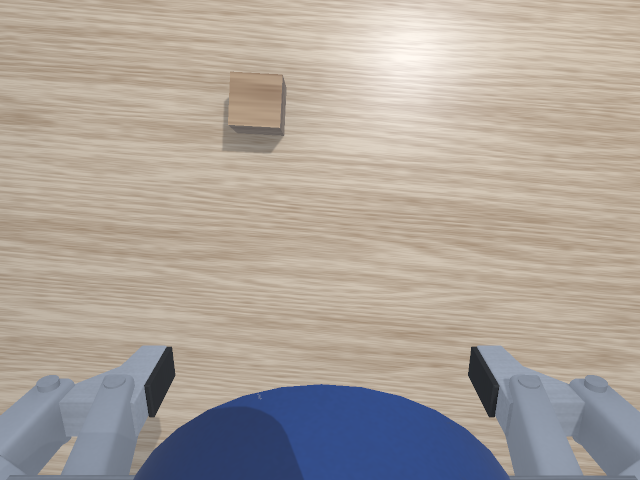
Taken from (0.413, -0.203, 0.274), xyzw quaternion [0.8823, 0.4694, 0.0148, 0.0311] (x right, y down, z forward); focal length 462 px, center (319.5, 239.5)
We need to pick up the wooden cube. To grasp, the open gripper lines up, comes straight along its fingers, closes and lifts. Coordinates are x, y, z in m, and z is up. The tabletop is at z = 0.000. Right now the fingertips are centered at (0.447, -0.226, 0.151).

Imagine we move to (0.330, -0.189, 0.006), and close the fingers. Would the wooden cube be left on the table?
No.

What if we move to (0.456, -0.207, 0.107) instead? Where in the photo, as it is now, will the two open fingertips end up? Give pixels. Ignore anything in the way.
(271, 311) and (490, 311)

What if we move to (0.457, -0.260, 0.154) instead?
(90, 464) and (387, 464)
